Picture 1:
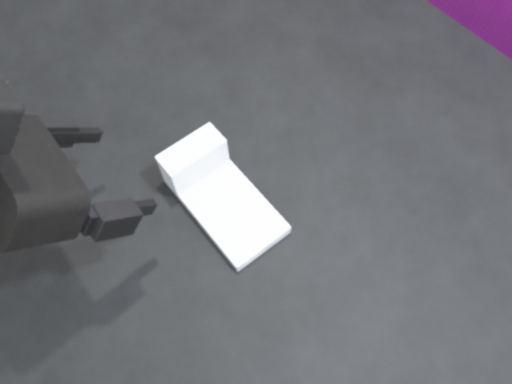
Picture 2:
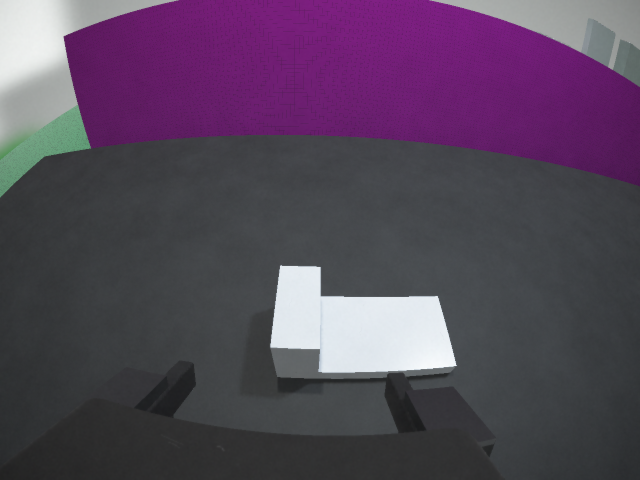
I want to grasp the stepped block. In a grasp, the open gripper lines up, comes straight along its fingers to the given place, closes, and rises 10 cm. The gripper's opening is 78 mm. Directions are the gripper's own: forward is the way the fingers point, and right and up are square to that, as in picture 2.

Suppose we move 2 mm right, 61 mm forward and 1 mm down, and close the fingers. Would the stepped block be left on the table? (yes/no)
no

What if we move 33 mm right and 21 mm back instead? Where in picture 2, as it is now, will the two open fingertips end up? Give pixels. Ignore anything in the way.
(264, 410) and (479, 402)

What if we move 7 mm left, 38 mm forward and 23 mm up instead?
(207, 300) and (359, 308)

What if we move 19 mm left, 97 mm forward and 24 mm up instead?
(220, 278) and (330, 283)

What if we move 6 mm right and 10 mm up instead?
(207, 355) and (402, 363)
